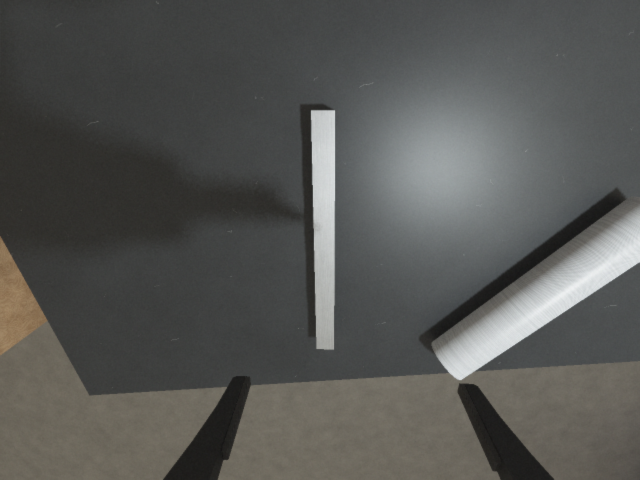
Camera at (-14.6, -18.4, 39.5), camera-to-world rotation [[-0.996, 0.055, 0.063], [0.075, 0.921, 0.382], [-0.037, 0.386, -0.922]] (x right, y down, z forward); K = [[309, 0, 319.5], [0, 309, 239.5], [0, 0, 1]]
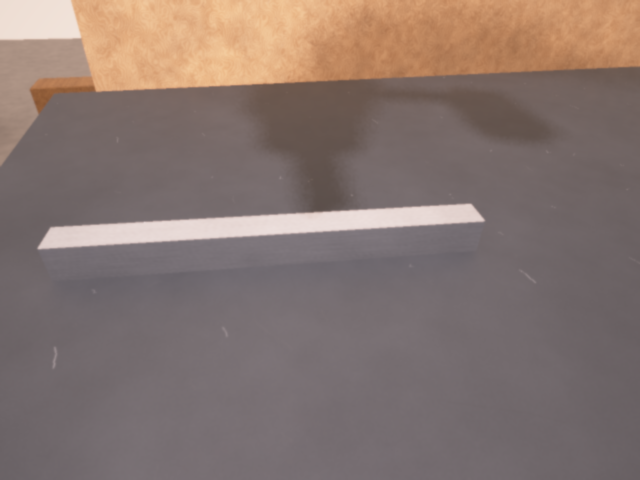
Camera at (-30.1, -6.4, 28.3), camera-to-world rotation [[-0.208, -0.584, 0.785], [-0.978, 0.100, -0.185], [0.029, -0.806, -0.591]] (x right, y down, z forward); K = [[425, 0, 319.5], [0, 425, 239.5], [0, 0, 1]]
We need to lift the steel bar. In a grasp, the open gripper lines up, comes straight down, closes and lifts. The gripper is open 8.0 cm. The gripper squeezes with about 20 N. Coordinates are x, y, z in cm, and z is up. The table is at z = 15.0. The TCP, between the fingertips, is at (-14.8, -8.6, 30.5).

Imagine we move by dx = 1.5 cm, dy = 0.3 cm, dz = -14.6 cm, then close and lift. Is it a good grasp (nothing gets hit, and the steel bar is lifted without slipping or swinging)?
Yes.

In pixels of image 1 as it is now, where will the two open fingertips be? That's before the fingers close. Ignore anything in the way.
(275, 242) and (372, 243)
